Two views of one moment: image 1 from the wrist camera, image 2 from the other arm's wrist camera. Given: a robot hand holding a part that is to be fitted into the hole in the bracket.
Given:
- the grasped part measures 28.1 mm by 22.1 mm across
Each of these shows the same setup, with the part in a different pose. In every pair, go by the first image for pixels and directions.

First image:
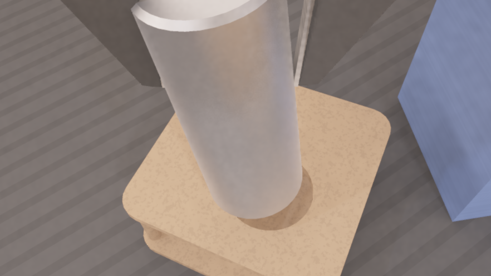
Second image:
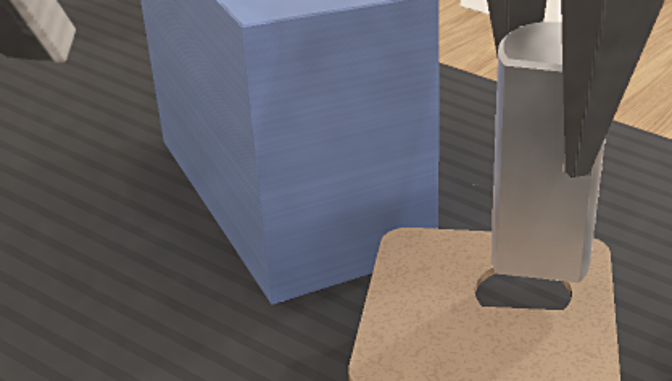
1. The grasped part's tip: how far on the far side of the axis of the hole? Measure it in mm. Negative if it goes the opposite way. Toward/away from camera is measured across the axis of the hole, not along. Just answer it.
-2.7
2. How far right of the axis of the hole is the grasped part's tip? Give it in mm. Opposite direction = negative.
-4.4
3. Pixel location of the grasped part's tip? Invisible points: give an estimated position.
x=255, y=178
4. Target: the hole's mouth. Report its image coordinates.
x=269, y=189
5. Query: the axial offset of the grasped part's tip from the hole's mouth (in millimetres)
12.9 mm

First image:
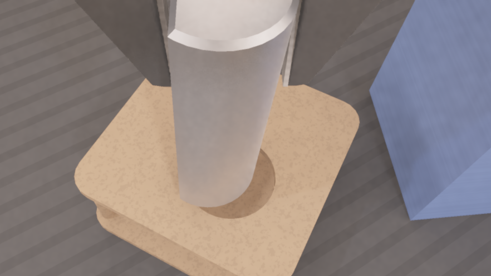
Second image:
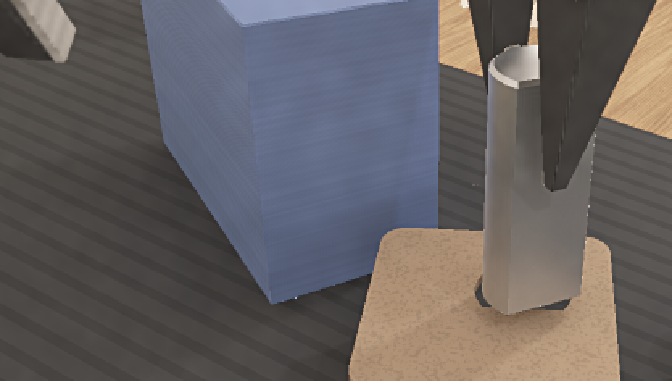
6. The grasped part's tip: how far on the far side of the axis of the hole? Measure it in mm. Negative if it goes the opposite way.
1.0
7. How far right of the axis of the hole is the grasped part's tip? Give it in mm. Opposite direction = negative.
-7.0
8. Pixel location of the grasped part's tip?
x=208, y=165
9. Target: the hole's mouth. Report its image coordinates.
x=230, y=175
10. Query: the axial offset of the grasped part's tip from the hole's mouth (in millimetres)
4.6 mm

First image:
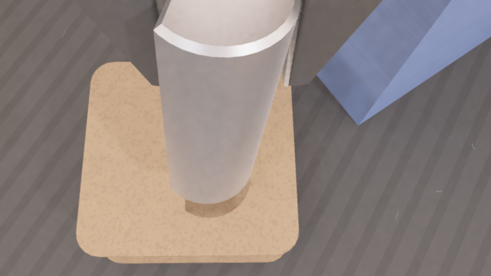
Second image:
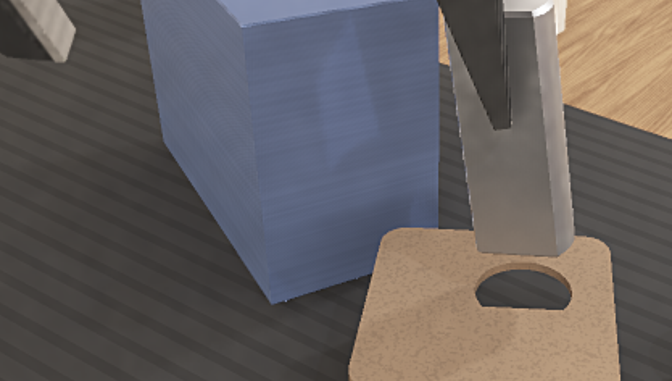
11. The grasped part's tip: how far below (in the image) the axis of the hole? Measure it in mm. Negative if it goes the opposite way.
-0.2
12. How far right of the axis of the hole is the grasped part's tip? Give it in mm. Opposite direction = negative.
0.0
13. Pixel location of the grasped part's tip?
x=206, y=162
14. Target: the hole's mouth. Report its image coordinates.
x=209, y=176
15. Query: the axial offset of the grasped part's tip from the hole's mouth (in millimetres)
17.1 mm

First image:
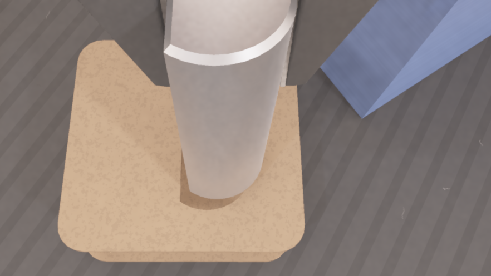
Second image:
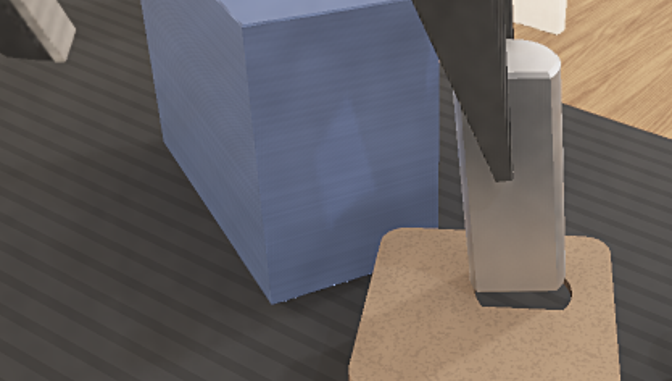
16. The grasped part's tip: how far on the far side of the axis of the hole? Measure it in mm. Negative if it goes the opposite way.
1.9
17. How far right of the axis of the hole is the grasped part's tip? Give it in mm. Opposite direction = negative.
3.0
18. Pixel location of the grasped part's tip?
x=217, y=156
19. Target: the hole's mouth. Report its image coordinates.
x=207, y=165
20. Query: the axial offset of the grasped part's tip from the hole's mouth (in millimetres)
2.7 mm

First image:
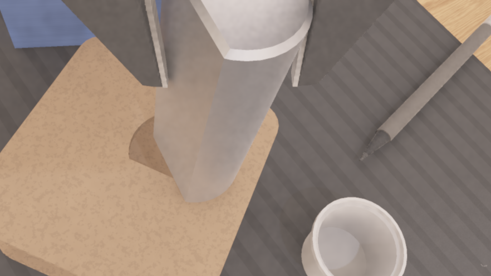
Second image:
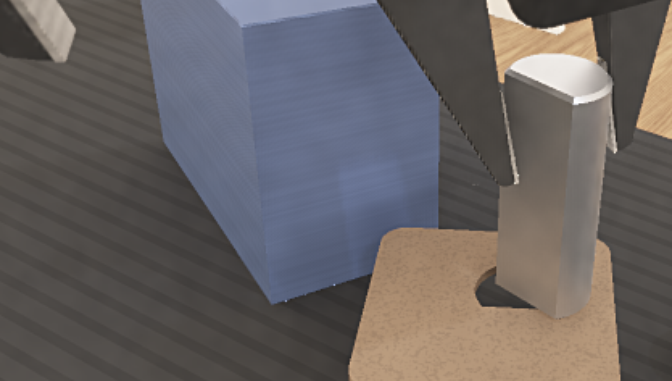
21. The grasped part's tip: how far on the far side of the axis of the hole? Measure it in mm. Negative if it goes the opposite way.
-1.7
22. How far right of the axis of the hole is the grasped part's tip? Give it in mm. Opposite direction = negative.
5.4
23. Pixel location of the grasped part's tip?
x=192, y=160
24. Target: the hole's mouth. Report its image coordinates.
x=176, y=152
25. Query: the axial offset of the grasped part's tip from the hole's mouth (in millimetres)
0.1 mm

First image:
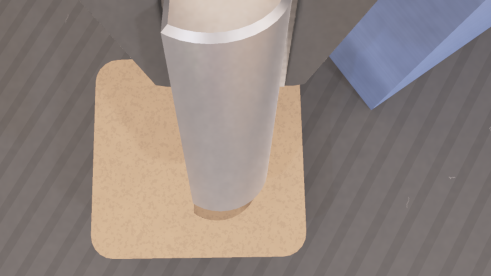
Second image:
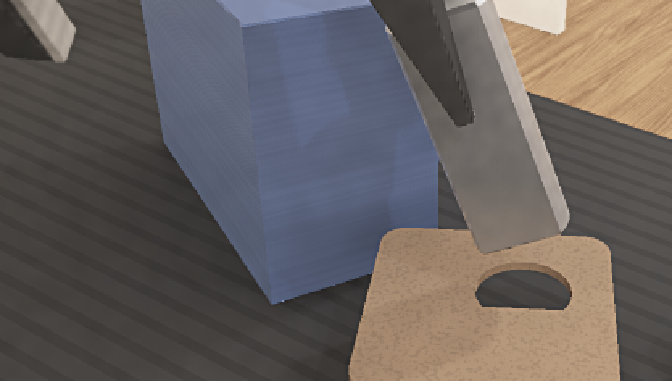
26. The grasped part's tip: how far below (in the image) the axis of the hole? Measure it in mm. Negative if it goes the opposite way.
-0.9
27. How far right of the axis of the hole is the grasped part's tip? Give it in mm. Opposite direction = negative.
2.6
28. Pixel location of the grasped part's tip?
x=220, y=169
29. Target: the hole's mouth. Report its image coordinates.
x=217, y=178
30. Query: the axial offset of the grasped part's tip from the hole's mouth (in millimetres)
19.0 mm
